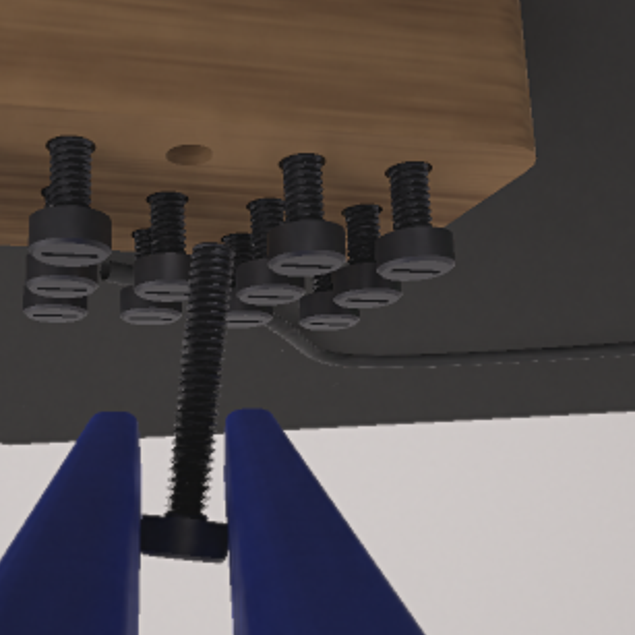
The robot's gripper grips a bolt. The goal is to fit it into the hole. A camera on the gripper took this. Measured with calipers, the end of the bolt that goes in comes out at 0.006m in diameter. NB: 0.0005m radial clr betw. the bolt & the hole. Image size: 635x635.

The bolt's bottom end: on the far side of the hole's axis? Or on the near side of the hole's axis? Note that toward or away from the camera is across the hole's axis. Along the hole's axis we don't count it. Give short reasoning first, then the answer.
Leading end at [213, 248], hole at [189, 155]
Gap along the axis ≈ 15.6 mm
Pushed straight in, it lands at [210, 143]
Its miss has a component of 11.4 px to the near side
Scale that way ≈ 3.07 px/mm
Offset = 11.4 / 3.07 = 3.7 mm
Answer: near side
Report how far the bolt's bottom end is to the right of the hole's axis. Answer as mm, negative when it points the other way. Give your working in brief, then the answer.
Leading end at [213, 248], hole at [189, 155]
Gap along the axis ≈ 15.6 mm
Pushed straight in, it lands at [210, 143]
Its miss has a component of 21.4 px right
Scale that way ≈ 6.99 px/mm
Offset = 21.4 / 6.99 = 3.1 mm
Answer: 3.1
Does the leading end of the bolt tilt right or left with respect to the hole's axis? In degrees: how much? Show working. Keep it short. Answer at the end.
Leading end at [213, 248]
30 mm back along its center line: [191, 466]
If it were straight, that would be at [219, 468]
The difference has a component of 28.4 px left
At about 7.68 px/mm, that's 28.4 / 7.68 = 3.7 mm
Its tail end leans asin(3.7 / 30) = 7° that way, so its leading end points right
Answer: 7° right
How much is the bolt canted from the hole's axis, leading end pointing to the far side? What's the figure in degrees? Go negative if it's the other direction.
1
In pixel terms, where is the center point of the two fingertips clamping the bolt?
[182, 449]
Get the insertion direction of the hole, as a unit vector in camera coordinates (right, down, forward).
[-0.02, -0.98, 0.19]
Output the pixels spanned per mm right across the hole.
6.9
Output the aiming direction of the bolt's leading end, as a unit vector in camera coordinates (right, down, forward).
[0.11, -0.97, 0.21]
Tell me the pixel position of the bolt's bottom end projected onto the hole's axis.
[191, 258]
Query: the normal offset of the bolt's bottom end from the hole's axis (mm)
4.8
